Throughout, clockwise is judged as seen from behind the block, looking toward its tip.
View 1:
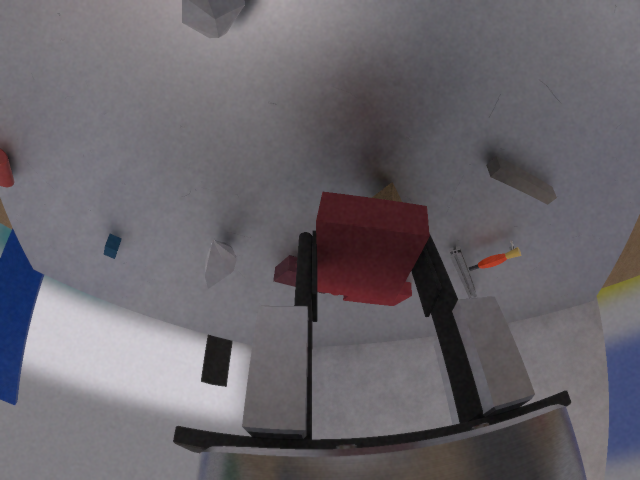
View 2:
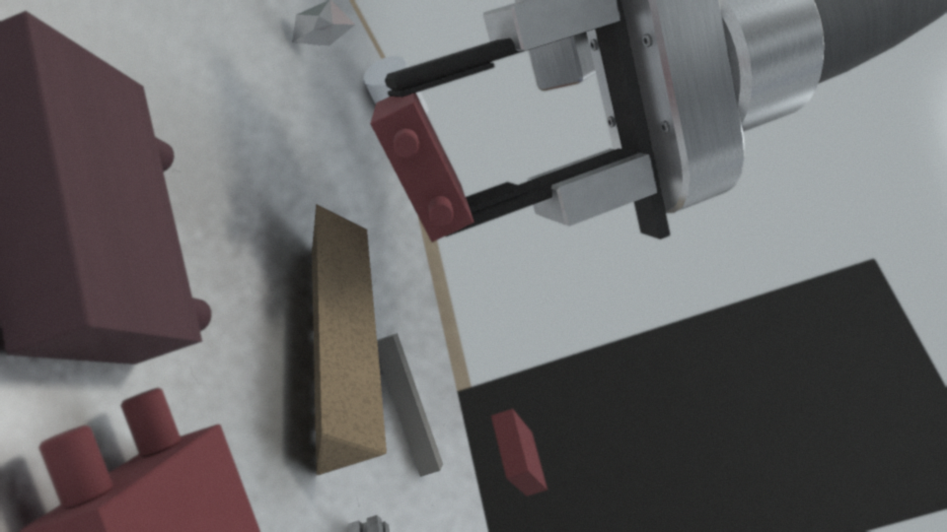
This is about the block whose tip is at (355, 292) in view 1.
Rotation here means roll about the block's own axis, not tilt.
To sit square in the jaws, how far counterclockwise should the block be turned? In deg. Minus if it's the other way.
+10
